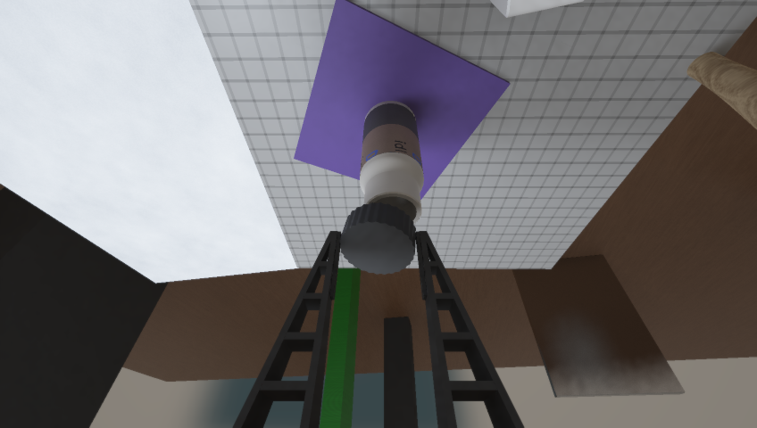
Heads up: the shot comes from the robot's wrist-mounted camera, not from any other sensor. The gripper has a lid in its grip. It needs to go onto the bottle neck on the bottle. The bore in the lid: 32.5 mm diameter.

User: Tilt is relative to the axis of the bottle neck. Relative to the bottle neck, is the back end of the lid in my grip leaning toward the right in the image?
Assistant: No
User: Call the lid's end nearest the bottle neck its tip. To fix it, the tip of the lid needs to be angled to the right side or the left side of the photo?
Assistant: It needs to be angled to the left side.
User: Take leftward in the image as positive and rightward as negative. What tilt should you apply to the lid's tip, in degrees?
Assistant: 7°
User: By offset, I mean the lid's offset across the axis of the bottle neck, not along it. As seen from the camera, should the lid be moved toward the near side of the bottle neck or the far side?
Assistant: near
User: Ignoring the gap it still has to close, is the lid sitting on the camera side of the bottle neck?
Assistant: No
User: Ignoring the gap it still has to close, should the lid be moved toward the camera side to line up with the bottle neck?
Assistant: Yes
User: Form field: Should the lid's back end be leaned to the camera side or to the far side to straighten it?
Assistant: The back end should be leaned 8° to the far side.
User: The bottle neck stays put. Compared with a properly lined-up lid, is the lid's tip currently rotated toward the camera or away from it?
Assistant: The tip is rotated 8° away from the camera.
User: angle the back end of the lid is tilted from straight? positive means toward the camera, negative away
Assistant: +8°
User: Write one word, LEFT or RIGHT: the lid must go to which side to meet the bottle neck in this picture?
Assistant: RIGHT
